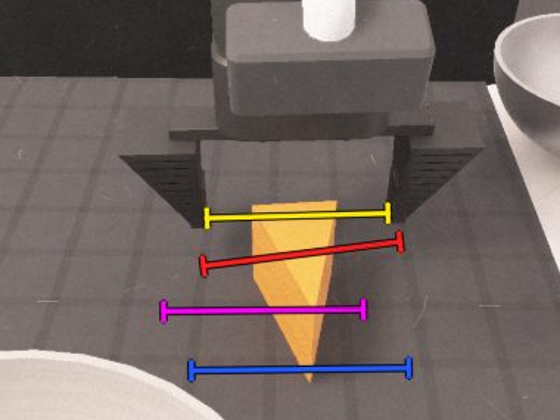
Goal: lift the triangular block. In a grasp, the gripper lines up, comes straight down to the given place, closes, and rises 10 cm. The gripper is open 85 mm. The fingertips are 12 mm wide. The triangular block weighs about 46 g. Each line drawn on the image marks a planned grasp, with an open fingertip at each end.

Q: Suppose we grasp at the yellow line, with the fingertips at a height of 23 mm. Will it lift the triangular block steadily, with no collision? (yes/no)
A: no
